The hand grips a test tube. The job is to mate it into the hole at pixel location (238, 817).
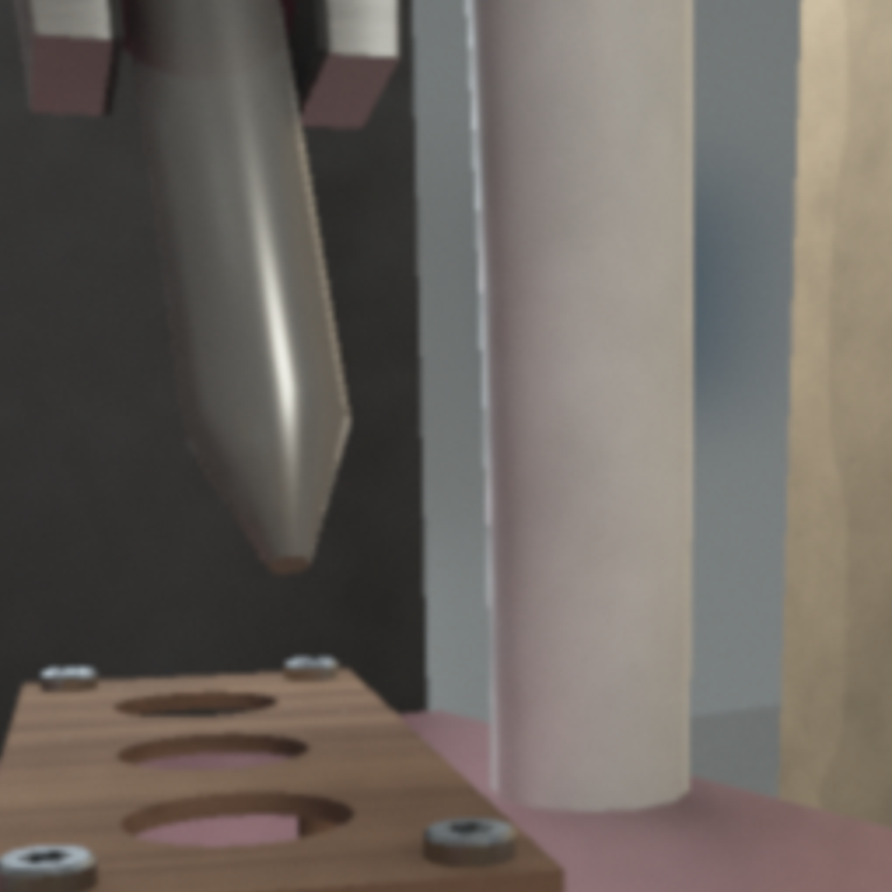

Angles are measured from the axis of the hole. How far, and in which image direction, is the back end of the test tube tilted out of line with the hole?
5° to the left

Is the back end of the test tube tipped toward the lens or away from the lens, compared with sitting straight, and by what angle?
Away from the lens, 28°

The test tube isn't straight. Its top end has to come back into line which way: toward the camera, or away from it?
toward

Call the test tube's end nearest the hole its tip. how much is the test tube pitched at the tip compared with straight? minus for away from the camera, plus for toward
+28°

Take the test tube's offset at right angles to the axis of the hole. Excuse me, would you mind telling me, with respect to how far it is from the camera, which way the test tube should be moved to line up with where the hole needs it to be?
Nearer the camera

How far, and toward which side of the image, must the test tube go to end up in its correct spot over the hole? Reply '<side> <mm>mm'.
left 5mm

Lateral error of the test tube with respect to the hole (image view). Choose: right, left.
Right
